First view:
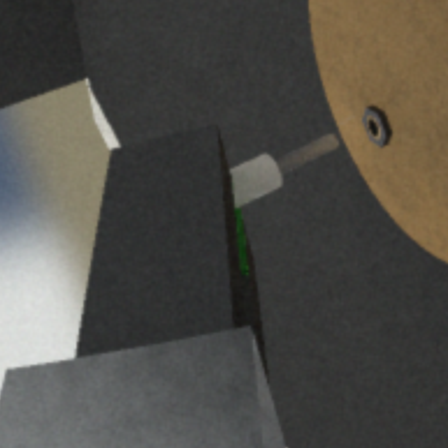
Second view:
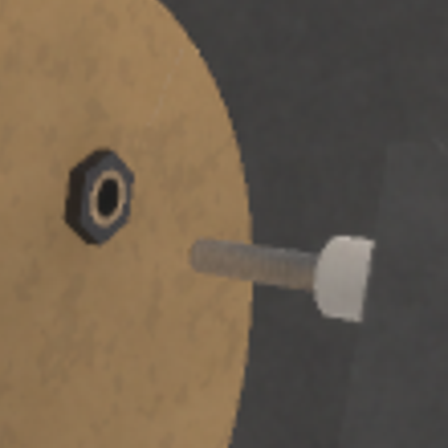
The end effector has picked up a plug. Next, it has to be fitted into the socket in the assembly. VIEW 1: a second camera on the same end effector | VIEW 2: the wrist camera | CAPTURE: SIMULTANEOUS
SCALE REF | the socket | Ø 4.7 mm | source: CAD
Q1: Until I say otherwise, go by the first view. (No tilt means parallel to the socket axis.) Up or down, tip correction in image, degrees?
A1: Down 3.8°

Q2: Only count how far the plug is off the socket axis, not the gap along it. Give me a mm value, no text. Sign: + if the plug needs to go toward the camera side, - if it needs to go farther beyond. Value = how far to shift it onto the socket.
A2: -5
